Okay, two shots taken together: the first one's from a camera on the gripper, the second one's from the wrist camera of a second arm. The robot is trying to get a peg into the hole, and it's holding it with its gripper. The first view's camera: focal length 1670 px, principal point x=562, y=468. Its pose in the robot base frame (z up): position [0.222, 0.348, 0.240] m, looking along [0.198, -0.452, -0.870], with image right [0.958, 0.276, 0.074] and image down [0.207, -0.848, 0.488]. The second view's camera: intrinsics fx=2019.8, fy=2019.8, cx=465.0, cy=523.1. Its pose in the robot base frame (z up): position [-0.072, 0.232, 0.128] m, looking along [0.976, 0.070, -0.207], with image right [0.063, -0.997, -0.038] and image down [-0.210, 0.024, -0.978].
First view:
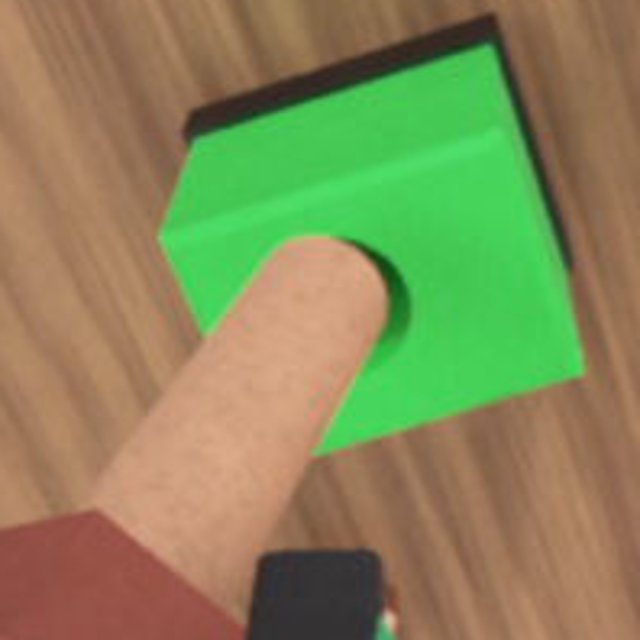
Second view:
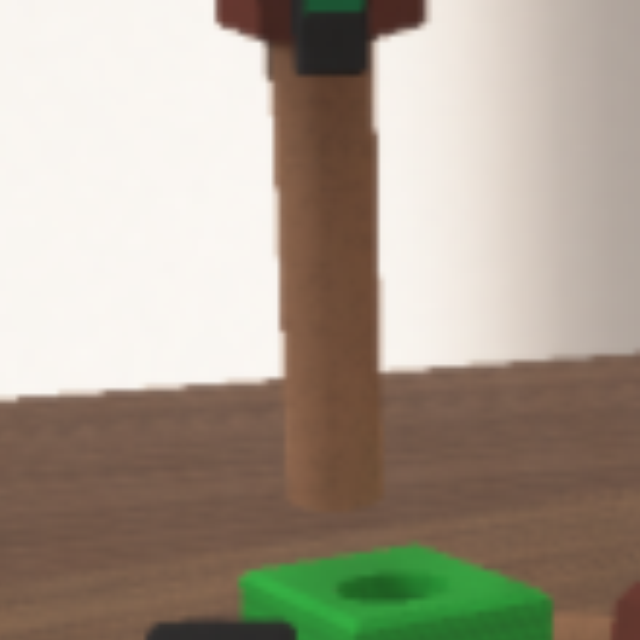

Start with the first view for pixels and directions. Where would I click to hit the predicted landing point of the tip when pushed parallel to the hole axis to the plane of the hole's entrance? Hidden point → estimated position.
x=328, y=246

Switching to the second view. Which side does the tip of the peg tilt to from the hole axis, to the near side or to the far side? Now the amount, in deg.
Far side, 11°

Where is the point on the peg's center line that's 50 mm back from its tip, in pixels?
x=325, y=170

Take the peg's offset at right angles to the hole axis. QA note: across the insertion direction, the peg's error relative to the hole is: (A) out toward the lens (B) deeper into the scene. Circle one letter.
A

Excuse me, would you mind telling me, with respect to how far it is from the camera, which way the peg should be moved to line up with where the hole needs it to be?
Farther from the camera

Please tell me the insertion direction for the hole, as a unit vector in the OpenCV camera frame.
[0.04, 0.98, 0.21]

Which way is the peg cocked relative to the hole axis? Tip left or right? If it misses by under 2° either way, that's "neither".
neither

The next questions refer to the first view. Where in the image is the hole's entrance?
x=333, y=310

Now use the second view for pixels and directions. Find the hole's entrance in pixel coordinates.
x=392, y=587

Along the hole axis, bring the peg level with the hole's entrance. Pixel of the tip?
x=340, y=591

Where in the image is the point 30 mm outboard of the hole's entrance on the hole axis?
x=383, y=395

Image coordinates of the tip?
x=335, y=493

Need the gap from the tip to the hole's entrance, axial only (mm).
15.5 mm

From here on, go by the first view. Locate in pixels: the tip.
x=321, y=298

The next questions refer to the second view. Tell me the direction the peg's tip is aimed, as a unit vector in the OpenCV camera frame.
[0.00, 0.92, 0.40]

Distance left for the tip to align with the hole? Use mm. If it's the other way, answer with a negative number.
-8.1
